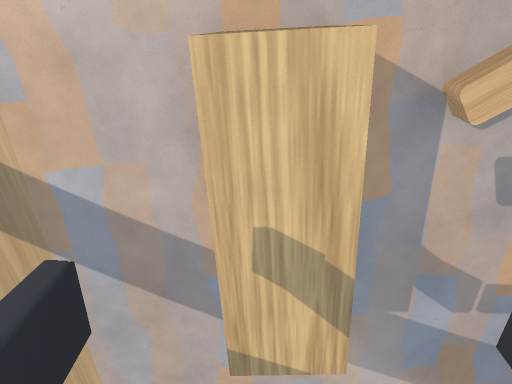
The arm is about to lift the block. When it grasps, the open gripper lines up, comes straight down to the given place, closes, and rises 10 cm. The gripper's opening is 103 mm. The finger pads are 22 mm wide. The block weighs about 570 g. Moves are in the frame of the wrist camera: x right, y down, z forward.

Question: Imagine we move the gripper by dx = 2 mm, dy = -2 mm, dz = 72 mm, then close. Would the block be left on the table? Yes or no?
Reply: No

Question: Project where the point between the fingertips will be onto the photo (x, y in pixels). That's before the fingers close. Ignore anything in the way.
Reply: [283, 249]
